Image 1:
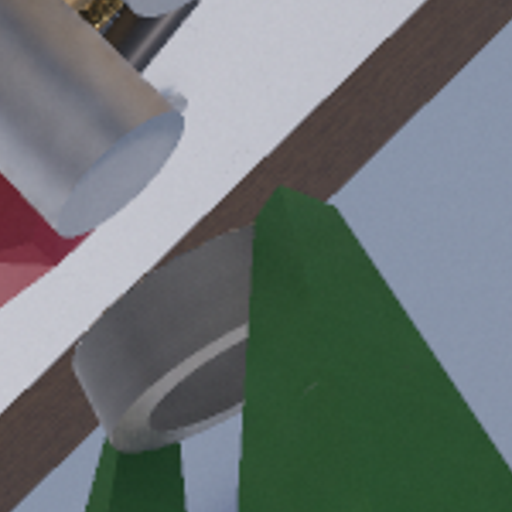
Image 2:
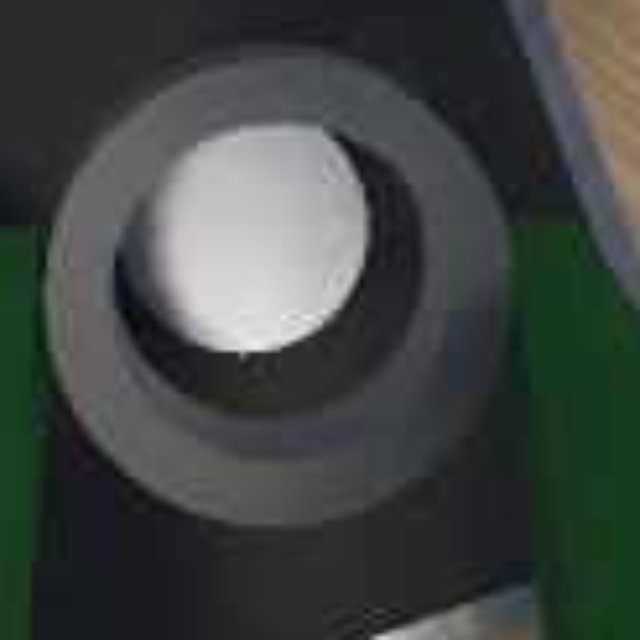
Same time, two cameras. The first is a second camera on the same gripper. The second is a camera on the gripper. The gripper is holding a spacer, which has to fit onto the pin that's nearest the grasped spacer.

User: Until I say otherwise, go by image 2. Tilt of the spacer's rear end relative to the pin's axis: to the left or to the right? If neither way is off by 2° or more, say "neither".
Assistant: Right
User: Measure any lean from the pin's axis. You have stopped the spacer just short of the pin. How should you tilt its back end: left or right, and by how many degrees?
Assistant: Left, 5°
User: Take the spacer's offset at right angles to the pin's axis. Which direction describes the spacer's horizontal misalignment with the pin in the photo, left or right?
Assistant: Right
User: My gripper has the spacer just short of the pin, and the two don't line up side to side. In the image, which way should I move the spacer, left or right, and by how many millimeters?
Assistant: Left, 2 mm
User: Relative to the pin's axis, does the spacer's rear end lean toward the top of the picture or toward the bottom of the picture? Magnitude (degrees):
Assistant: 14° down
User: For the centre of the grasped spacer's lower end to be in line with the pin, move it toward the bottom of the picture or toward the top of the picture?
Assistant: Up
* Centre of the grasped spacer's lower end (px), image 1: (197, 301)
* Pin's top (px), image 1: (122, 175)
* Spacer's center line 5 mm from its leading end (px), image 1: (221, 341)
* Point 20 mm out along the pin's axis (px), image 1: (249, 304)
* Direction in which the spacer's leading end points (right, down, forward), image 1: [-0.47, -0.77, 0.44]
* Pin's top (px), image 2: (243, 225)
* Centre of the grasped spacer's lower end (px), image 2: (268, 262)
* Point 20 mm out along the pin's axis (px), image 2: (237, 209)
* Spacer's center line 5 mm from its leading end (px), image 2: (275, 279)
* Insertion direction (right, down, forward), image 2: [0.04, 0.18, 0.98]
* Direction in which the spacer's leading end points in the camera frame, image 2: [-0.05, -0.07, 1.00]
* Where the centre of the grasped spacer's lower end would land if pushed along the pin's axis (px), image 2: (269, 269)
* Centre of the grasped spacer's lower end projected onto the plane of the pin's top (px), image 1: (96, 195)
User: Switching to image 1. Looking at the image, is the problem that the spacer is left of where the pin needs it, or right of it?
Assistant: It's left of it.
